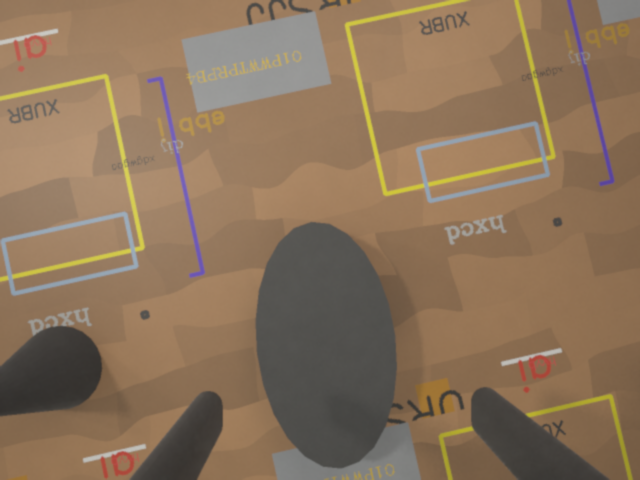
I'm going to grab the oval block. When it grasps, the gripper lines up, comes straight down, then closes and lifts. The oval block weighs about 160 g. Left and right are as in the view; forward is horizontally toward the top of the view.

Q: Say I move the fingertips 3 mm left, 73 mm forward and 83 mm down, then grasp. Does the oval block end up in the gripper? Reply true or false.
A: false

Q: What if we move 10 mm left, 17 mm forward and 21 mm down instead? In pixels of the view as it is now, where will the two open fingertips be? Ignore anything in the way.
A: (208, 345) and (420, 342)

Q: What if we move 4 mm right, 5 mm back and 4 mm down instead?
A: (238, 425) and (478, 422)

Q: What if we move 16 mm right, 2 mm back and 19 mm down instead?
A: (278, 399) and (494, 396)

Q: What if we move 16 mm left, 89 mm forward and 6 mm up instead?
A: (168, 132) and (423, 131)

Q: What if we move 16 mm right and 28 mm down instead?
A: (279, 385) and (482, 382)

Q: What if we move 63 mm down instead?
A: (252, 361) and (420, 359)

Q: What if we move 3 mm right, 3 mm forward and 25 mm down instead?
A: (246, 380) and (453, 377)
